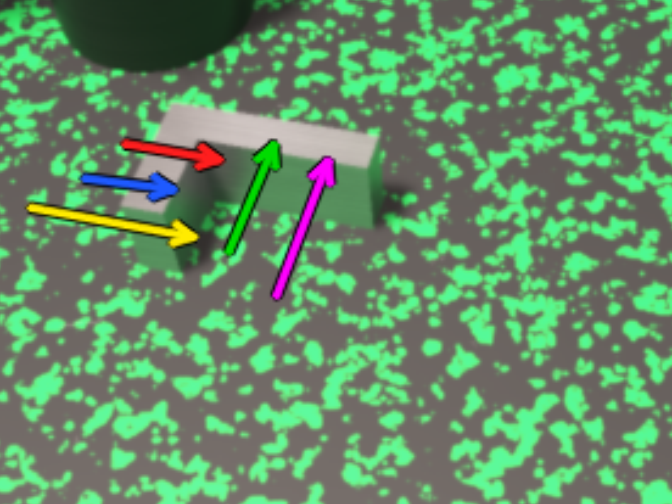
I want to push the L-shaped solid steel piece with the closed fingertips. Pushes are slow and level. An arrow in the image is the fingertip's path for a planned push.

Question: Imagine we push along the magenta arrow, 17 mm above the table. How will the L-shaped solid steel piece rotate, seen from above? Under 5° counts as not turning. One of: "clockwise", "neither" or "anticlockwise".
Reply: anticlockwise
